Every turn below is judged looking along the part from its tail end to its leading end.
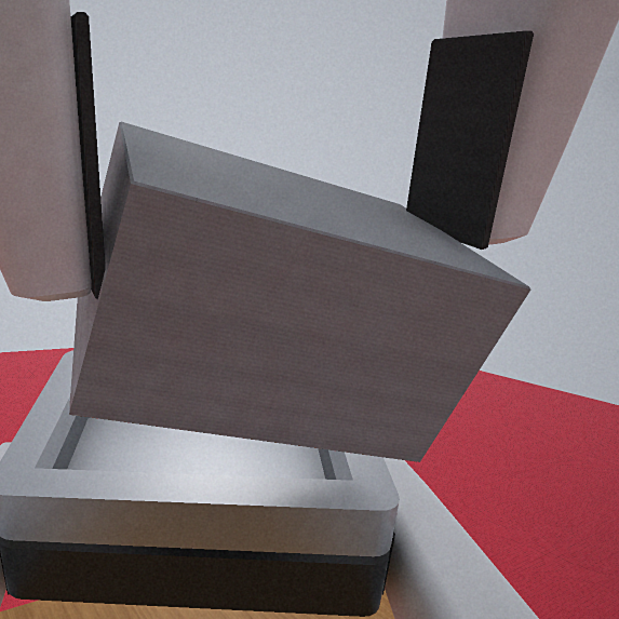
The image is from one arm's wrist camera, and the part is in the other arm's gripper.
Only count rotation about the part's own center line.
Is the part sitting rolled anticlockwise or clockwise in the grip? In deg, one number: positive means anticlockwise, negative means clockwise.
-11
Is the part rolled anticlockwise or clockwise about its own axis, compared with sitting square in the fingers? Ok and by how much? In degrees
11 deg clockwise
